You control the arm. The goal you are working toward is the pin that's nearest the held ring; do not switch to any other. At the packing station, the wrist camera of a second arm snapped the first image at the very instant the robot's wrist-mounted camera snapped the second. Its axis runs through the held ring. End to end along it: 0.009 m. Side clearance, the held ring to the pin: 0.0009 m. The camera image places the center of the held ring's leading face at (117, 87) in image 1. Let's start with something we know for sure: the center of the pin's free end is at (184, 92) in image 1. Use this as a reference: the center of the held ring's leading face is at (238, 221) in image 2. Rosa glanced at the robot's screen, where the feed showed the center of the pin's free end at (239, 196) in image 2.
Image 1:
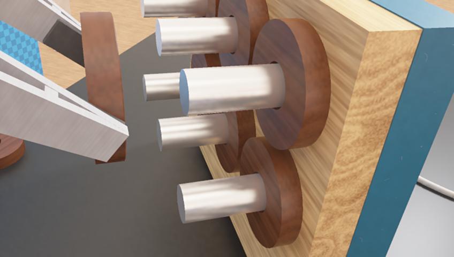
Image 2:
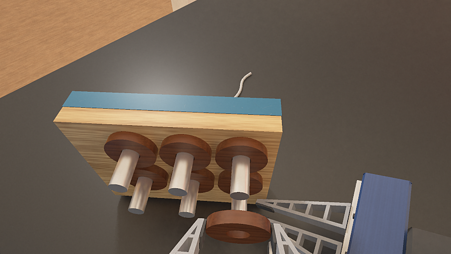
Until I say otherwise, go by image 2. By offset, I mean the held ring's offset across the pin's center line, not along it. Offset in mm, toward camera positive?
3 mm
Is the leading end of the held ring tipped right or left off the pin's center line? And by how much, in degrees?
0°
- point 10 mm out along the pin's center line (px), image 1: (152, 94)
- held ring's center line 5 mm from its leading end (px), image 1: (100, 89)
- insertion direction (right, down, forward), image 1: [0.95, -0.10, 0.29]
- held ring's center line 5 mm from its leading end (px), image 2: (238, 229)
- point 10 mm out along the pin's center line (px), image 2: (239, 208)
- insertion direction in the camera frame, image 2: [0.08, -0.77, 0.63]
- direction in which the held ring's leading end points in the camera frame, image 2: [0.08, -0.77, 0.63]
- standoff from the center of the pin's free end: 21 mm
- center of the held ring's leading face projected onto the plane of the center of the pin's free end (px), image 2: (239, 194)
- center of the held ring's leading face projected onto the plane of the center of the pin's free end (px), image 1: (184, 83)
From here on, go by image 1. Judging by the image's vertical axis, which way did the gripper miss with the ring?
Up
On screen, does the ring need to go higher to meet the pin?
No
